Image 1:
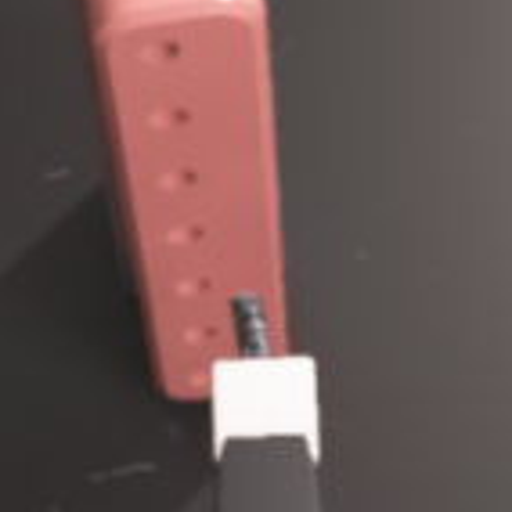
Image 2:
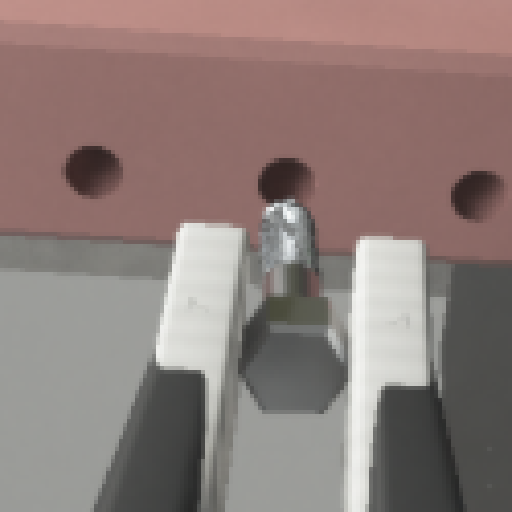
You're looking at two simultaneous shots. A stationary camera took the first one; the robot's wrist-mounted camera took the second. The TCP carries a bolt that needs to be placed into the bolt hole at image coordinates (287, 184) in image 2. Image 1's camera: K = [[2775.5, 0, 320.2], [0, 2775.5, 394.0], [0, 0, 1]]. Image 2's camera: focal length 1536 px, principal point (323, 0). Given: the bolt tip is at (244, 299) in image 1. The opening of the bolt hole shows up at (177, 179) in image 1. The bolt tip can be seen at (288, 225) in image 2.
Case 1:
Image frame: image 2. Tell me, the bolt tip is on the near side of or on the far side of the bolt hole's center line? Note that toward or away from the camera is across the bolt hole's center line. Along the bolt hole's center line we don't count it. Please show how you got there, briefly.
Image 2: tip at (288, 225), bolt hole at (287, 184)
Image 1: tip at (244, 299), bolt hole at (177, 179)
Let g be the gap along the axis, d the offset away from image 2's camera, and s the offset to the right in image 2
s ≈ 0.3 mm
In image 2 it looks 3.6 mm out along the axis: 0.45 g + 0.89 d = 3.6
In image 1 it looks 19.5 mm out along the axis: 0.89 g + 0.46 s = 19.5
Solving: g = 21.8 mm, d = -7.0 mm
Answer: Near side

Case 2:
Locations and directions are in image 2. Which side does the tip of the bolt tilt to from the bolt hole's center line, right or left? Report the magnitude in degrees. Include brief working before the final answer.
Tip at (288, 225)
20 mm back along its center line: (295, 351)
If it were straight, that would be at (282, 351)
The difference has a component of 12.4 px right
At about 13.29 px/mm, that's 12.4 / 13.29 = 0.9 mm
Its rear end leans asin(0.9 / 20) = 3° that way, so its tip points left
Answer: Left, 3°
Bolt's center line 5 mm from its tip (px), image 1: (250, 329)
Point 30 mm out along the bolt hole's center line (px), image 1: (206, 354)
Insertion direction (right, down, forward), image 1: [-0.17, -0.91, 0.38]
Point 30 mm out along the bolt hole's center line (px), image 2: (279, 345)
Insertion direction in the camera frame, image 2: [0.00, -0.34, 0.94]
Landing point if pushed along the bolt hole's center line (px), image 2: (292, 122)
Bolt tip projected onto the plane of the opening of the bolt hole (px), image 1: (222, 172)
